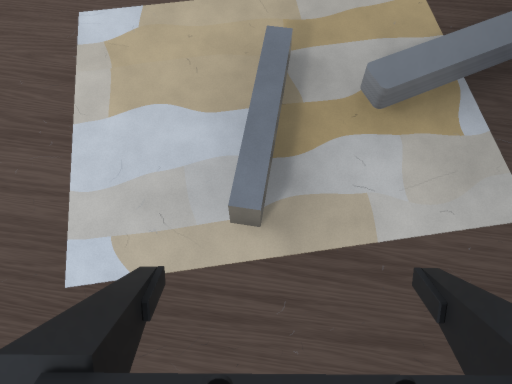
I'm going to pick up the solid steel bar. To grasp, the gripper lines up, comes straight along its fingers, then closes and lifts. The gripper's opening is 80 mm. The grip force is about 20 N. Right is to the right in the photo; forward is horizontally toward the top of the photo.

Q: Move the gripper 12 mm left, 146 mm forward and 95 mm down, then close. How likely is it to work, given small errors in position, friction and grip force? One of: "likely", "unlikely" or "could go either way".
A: likely
